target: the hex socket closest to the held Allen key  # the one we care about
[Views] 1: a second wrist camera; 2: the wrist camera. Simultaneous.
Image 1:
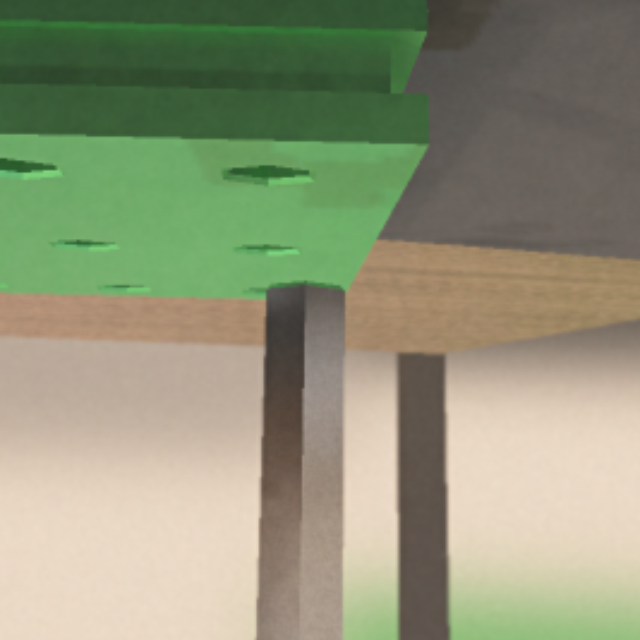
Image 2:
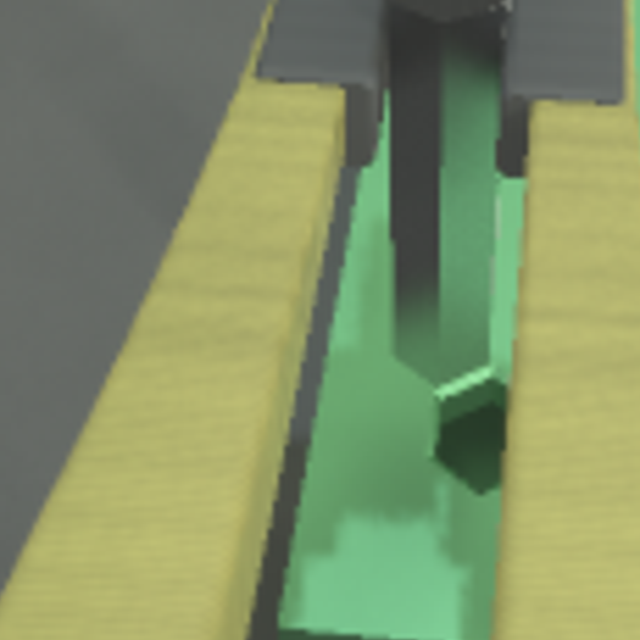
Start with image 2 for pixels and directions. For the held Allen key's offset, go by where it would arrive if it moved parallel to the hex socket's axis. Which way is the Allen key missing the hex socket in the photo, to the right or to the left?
It's missing it to the left.
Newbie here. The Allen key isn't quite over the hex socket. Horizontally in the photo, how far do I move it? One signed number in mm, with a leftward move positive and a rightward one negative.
-4.2 mm
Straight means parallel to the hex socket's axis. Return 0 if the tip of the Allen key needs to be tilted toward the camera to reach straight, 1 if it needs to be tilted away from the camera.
0
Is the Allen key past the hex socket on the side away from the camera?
Yes
